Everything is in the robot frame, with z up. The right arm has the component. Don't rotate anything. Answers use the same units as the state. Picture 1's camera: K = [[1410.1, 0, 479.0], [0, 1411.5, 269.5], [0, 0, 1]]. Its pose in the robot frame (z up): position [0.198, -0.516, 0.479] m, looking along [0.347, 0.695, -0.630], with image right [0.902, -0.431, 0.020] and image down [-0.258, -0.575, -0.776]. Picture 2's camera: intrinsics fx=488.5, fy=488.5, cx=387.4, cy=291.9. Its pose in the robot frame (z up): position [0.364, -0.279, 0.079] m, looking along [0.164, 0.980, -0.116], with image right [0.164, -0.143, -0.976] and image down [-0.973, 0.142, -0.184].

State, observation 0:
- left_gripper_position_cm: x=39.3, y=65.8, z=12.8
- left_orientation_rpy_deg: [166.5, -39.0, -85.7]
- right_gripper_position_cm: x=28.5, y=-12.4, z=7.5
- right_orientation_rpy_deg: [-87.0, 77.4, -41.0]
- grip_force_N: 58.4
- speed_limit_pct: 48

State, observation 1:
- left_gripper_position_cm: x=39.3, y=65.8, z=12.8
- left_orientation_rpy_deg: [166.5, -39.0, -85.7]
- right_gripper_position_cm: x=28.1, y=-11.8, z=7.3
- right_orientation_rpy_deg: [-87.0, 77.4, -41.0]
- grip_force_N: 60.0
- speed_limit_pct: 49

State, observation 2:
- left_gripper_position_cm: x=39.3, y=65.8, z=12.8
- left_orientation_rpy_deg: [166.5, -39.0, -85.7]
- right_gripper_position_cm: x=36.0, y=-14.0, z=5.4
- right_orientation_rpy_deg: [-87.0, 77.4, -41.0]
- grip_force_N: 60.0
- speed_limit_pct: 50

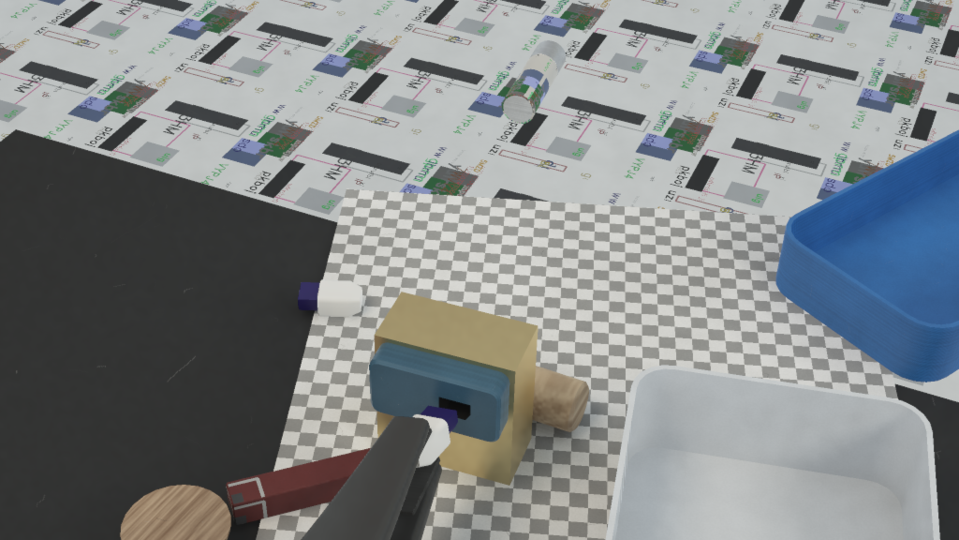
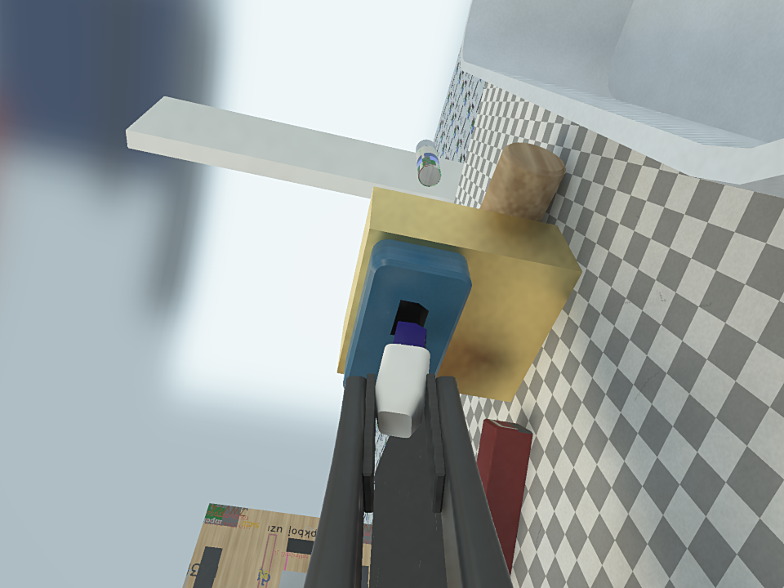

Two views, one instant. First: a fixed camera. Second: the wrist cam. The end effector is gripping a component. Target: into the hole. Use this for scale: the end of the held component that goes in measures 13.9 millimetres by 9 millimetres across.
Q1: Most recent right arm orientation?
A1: [-87.0, 77.4, -41.0]
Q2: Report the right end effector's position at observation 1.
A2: x=28.1, y=-11.8, z=7.3
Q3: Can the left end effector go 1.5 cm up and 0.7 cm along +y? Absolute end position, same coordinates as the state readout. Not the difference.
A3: x=39.3, y=66.5, z=14.3
